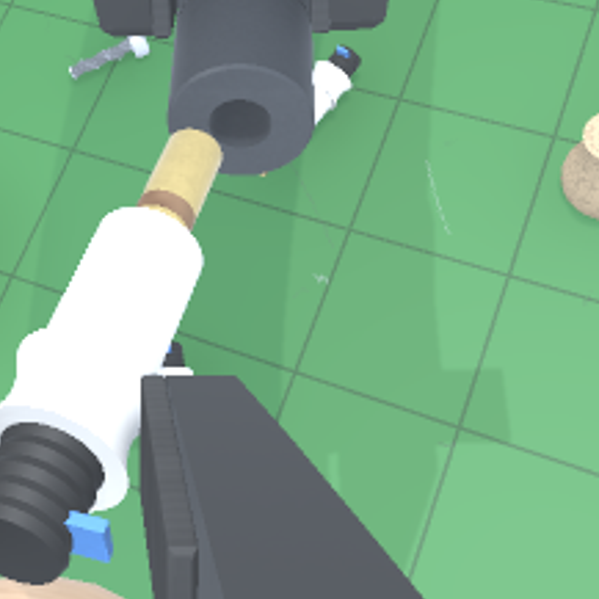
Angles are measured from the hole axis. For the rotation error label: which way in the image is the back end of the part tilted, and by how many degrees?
Left, 14.3°
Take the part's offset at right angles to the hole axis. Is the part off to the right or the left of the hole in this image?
The left
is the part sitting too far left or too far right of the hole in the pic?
too far left
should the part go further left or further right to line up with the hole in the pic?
further right
